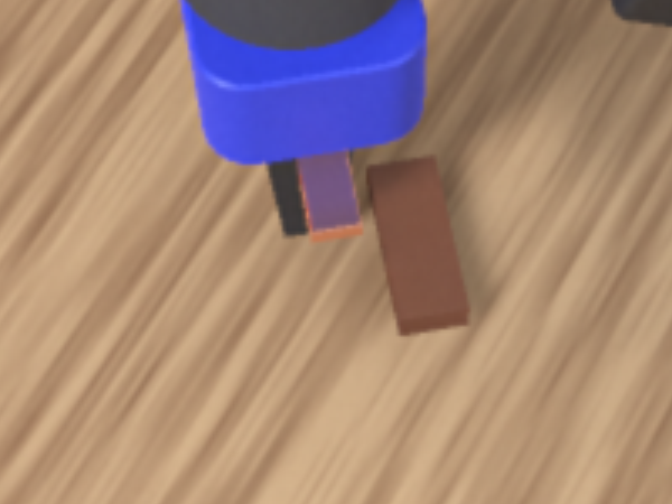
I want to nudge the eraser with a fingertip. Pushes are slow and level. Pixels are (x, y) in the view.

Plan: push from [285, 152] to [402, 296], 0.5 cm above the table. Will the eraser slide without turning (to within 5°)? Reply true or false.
false
